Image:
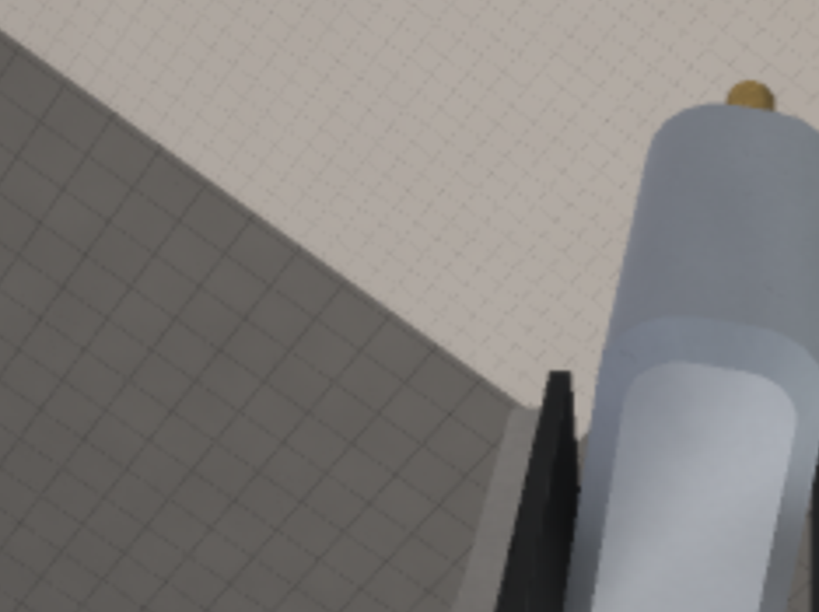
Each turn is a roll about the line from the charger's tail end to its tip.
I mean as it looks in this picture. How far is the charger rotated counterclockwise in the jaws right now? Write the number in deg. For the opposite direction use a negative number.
-10
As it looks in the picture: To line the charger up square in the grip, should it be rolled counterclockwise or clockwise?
counterclockwise
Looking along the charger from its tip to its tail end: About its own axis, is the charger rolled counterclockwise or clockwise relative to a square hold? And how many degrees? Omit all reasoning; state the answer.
counterclockwise, 10°
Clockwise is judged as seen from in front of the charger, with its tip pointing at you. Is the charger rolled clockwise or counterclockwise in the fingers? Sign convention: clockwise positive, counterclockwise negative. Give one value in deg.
-10
